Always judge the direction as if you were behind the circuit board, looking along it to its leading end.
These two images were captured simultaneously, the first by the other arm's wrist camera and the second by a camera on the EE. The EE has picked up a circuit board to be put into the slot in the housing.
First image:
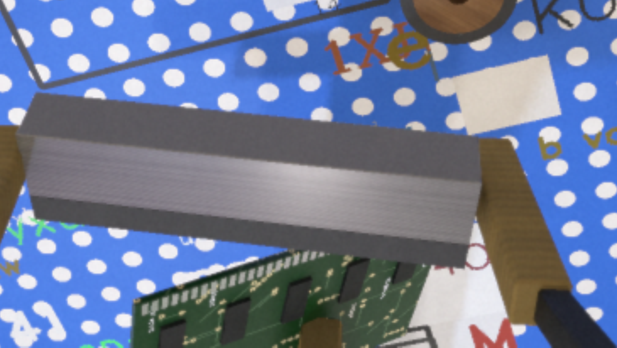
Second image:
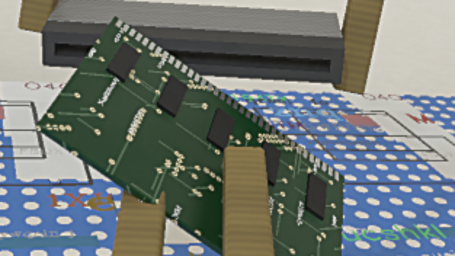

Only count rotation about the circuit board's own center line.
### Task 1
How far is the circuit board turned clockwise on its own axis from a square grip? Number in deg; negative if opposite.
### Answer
32
